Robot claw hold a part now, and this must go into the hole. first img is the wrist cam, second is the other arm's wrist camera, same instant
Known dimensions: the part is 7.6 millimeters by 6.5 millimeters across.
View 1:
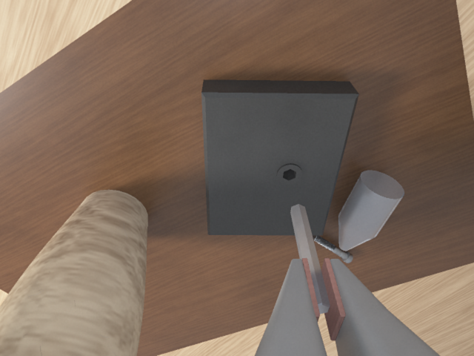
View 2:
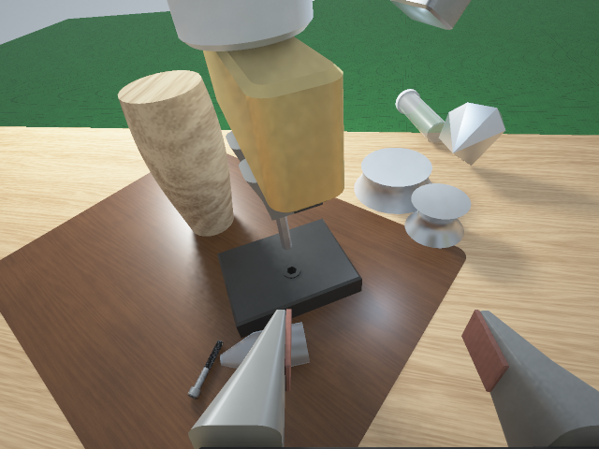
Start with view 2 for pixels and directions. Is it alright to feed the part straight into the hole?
Yes. It's lined up and straight, so guide it straight in.
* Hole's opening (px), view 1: (289, 174)
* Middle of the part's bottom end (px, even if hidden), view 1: (297, 209)
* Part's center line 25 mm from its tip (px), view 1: (306, 249)
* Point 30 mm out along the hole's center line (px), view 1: (298, 212)
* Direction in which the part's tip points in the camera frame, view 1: [-0.01, -0.61, 0.79]
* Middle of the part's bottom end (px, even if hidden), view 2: (287, 246)
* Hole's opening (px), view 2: (291, 270)
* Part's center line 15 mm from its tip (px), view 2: (284, 232)
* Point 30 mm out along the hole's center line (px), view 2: (286, 244)
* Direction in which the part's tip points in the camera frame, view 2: [0.11, 0.72, 0.69]
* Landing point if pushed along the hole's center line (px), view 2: (291, 270)
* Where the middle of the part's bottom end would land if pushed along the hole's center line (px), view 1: (289, 174)
